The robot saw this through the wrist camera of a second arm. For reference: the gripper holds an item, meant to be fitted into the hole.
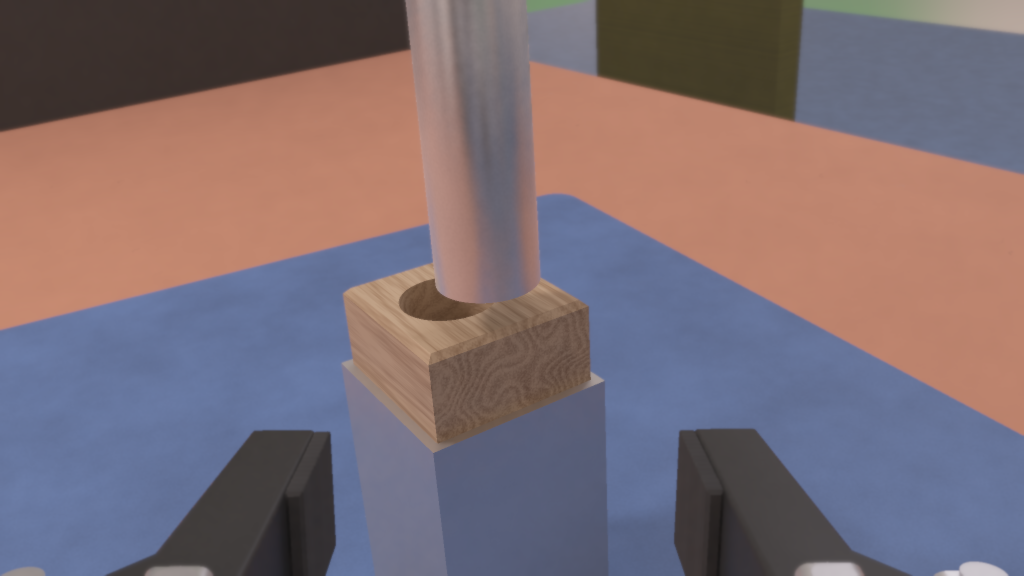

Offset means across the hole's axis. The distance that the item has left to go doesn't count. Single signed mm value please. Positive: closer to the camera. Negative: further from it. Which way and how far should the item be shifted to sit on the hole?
-14.2
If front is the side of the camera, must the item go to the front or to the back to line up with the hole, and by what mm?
To the back, 14.2 mm.
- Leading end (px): (488, 279)
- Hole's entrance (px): (448, 297)
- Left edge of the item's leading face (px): (435, 284)
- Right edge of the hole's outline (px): (497, 293)
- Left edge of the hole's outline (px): (398, 302)
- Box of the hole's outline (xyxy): [398, 276, 497, 320]
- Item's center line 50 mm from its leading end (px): (472, 75)
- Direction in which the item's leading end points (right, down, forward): [0.06, 0.90, 0.43]
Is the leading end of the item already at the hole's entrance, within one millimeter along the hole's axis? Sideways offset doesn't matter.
No
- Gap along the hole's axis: 11.0 mm
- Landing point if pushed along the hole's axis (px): (491, 319)
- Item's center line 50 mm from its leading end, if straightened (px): (472, 75)
